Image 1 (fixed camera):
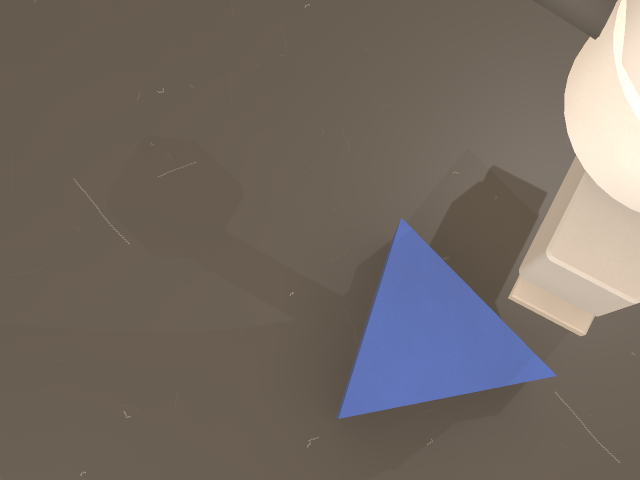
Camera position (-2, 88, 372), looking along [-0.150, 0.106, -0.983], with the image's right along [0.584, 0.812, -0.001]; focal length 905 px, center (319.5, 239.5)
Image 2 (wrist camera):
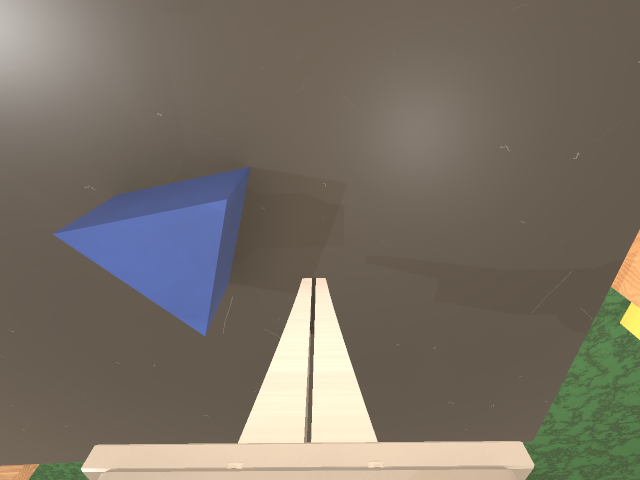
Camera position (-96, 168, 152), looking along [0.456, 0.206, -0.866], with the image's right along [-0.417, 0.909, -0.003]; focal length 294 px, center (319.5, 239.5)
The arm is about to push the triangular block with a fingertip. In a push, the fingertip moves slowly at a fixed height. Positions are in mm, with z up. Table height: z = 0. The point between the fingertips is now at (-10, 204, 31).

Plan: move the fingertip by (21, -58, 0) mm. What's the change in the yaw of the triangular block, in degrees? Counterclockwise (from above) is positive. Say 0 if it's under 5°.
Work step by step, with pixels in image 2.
The push goes from (314, 280) to (193, 272).
In image 2, it goes mostly left.
The center of mass is at (183, 238). Projected to the push's height, it's at (176, 248).
The push's line passes below the center of mass.
Pushing left, below the center of mass, turns it clockwise.
Answer: -23

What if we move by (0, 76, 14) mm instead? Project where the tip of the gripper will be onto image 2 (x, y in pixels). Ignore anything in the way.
(444, 345)
